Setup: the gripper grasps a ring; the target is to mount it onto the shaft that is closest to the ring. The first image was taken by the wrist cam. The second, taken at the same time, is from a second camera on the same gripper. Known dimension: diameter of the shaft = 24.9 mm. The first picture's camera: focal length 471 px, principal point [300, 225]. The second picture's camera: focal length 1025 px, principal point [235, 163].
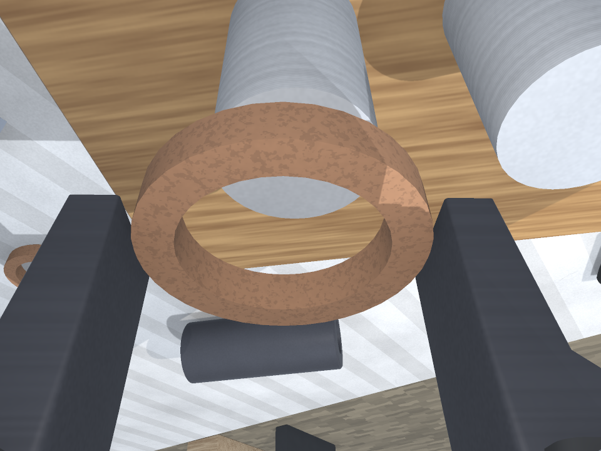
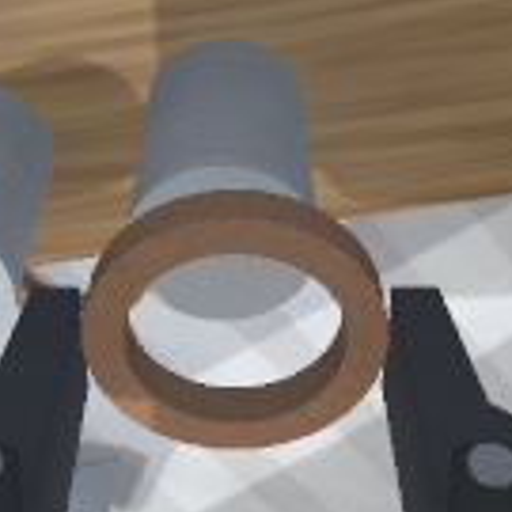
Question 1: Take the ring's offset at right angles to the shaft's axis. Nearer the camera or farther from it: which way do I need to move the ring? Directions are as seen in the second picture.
Nearer the camera.
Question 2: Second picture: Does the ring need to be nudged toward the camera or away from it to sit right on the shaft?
Toward it
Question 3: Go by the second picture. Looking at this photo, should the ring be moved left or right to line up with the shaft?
It should be moved left.
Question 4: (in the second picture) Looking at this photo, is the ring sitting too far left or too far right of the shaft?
It's sitting too far right.
